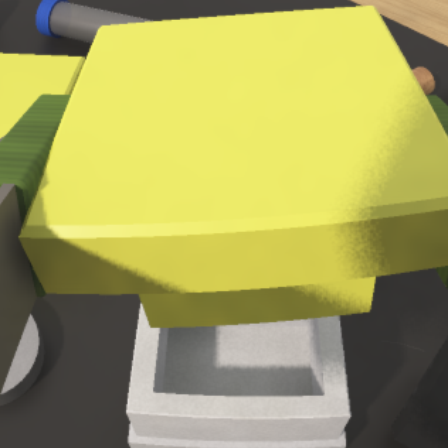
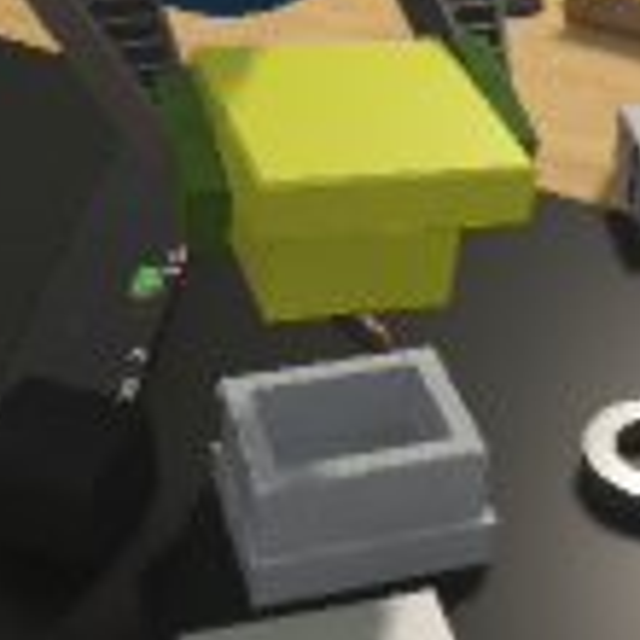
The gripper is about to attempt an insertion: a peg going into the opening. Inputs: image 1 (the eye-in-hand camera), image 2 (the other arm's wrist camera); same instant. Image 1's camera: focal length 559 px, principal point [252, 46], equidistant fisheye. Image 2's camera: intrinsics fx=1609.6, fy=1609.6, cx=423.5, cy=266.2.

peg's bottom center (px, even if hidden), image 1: [256, 265]
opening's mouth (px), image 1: [239, 342]
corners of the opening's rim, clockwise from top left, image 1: [163, 290], [315, 294], [324, 395], [152, 392]
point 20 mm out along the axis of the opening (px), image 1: [241, 300]
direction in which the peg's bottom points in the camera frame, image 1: [0.06, 0.88, 0.48]
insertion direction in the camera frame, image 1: [-0.04, 0.84, 0.53]
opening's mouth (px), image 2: [349, 413]
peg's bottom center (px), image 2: [336, 276]
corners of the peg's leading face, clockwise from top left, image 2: [236, 248], [398, 235], [439, 305], [269, 321]
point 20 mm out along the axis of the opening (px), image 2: [349, 336]
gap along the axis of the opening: 34.6 mm
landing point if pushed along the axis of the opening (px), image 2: [337, 412]
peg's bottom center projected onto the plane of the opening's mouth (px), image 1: [249, 346]

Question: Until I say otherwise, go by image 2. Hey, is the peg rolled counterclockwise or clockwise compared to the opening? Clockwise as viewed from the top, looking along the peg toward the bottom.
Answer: counterclockwise

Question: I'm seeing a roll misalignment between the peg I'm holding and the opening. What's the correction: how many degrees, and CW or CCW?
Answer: 2° CW

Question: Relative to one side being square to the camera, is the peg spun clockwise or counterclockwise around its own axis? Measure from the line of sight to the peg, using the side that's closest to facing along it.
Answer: counterclockwise

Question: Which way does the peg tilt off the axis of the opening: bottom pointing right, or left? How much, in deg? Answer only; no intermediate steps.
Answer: 6 degrees left

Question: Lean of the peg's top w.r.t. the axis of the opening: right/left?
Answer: right

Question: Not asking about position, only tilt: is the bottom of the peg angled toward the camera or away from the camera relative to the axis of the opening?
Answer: away

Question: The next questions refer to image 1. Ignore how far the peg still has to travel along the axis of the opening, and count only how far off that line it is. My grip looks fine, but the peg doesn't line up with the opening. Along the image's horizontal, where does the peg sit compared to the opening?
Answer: To the right of it.

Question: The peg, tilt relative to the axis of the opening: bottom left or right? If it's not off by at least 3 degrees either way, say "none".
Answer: right

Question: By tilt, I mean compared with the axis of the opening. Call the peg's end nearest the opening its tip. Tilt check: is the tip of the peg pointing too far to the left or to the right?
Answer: right
